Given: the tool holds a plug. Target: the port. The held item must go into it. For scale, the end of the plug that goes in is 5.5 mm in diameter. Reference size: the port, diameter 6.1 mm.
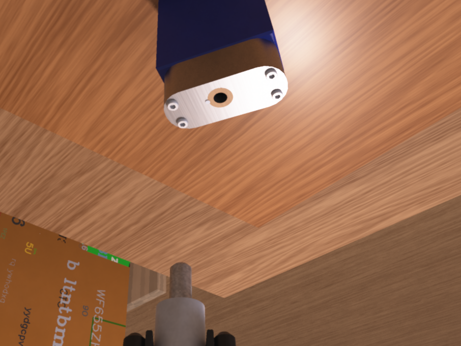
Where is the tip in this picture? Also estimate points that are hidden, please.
x=180, y=265
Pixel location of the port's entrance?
x=220, y=97
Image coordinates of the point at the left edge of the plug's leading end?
x=173, y=266
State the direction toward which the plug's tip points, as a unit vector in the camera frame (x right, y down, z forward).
[-0.03, -0.72, 0.69]
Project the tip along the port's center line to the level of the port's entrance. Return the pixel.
x=177, y=60
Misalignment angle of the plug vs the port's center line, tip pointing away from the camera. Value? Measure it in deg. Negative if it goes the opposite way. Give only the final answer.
2
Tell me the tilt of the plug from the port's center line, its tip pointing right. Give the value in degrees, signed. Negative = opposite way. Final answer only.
1
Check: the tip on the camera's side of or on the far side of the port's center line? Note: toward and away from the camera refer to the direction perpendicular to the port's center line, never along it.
camera's side
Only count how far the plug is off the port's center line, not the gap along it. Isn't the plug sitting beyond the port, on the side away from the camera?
No
